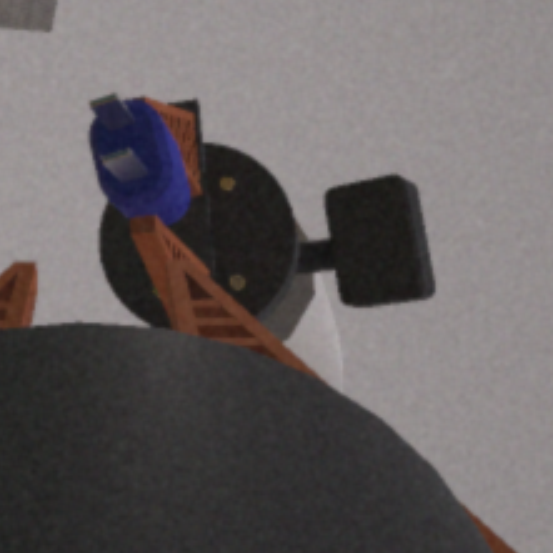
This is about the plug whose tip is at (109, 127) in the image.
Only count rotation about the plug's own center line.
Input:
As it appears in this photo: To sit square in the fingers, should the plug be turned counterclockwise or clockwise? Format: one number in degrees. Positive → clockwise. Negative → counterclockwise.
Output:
9
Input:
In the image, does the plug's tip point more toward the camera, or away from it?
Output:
Toward
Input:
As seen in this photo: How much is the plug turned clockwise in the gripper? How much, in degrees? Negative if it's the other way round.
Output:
-9
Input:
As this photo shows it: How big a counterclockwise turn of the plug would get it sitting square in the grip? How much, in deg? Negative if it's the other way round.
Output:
-9
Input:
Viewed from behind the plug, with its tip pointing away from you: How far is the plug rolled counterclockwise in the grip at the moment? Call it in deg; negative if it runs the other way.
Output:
-9
